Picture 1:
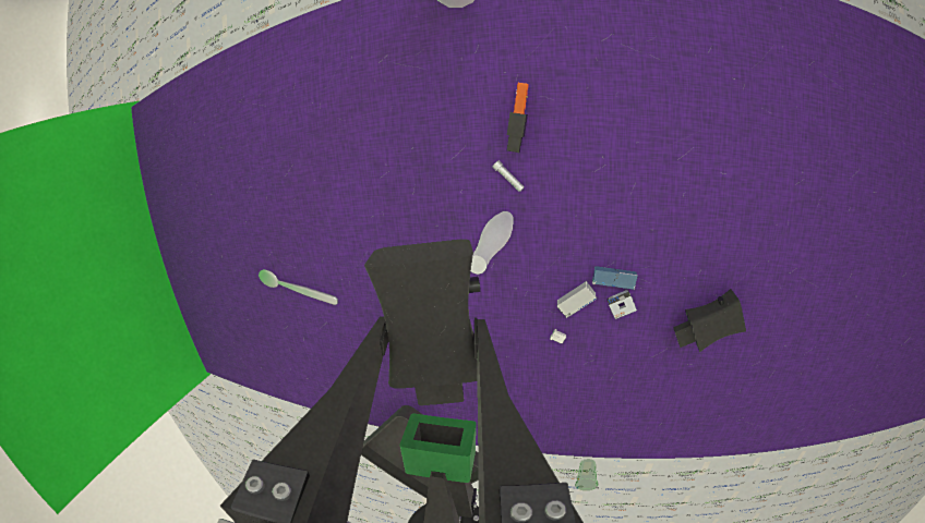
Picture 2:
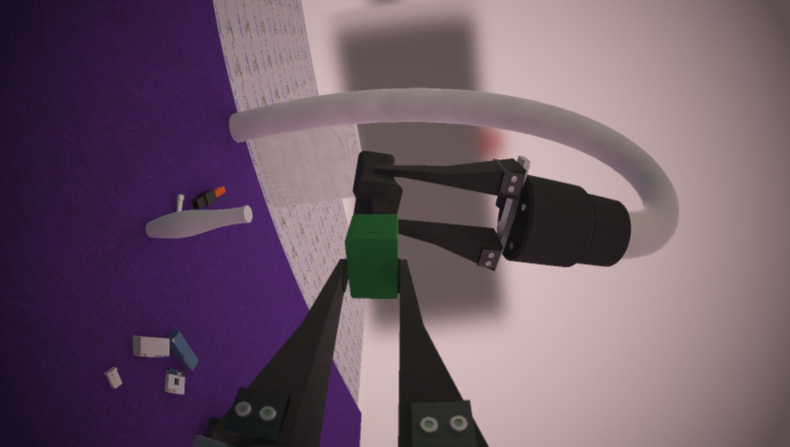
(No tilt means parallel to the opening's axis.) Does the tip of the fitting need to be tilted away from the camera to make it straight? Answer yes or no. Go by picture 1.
yes

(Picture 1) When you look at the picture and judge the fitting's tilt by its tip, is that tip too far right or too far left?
The tip is too far right.

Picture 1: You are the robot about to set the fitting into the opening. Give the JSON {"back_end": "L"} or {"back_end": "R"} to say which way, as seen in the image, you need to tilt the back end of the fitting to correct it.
{"back_end": "R"}

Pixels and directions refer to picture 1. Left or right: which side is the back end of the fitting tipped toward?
Left

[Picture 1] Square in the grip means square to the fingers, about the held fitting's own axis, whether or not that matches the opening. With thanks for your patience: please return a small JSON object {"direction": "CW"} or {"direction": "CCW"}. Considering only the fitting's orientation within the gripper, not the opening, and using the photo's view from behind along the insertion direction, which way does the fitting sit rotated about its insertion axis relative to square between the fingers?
{"direction": "CCW"}

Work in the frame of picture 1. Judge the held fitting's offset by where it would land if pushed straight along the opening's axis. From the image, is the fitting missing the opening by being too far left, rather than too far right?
No

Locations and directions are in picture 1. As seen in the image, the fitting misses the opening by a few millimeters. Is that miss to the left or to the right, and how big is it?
To the right, 3 mm

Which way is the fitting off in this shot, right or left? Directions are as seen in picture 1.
It's off to the right.

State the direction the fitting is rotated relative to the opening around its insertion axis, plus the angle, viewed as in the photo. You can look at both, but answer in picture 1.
counterclockwise, 12°

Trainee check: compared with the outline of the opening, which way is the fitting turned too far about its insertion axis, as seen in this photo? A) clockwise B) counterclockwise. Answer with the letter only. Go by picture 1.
B

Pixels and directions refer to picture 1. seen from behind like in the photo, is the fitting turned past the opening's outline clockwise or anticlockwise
anticlockwise
